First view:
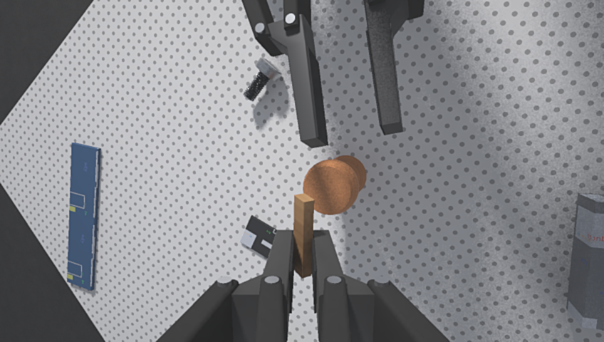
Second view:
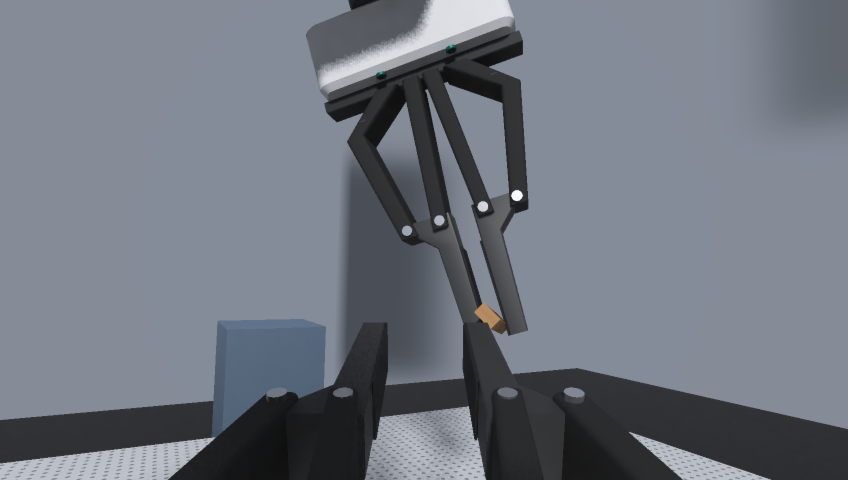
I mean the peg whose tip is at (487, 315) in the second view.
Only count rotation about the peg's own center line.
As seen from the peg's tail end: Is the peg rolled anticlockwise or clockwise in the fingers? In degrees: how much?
Clockwise, 29 degrees
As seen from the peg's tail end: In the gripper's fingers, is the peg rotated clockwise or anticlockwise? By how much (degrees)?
Clockwise, 29 degrees
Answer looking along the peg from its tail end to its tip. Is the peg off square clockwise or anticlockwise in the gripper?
Clockwise
